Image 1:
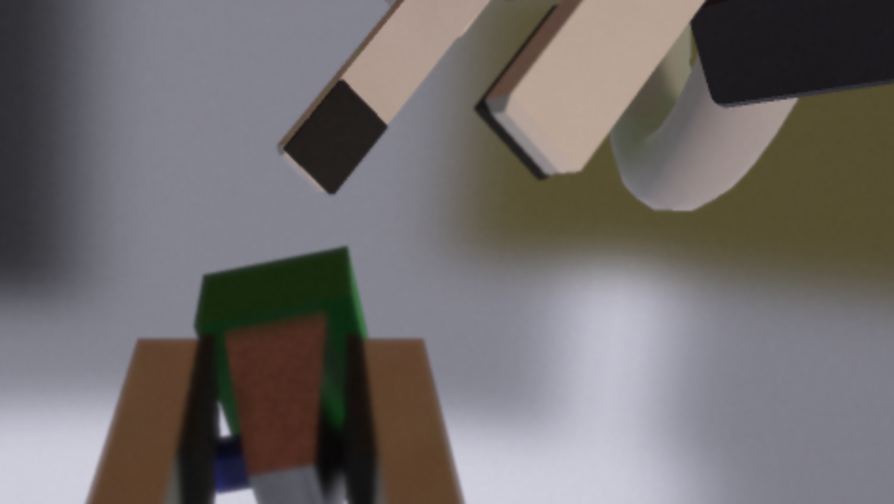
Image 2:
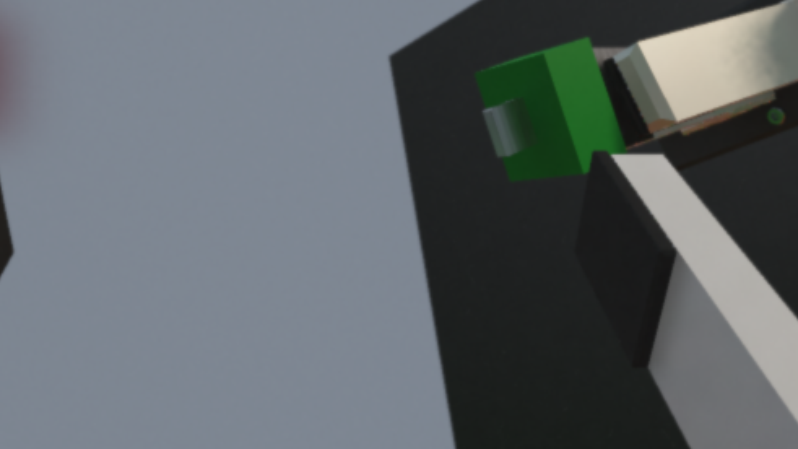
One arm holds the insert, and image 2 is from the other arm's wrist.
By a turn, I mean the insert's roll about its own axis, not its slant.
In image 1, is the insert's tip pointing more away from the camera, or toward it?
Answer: away
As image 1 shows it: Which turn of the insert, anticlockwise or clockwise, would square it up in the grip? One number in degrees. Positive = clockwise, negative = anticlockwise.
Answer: 13
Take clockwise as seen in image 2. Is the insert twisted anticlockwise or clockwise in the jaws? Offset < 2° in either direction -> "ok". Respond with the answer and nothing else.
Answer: clockwise
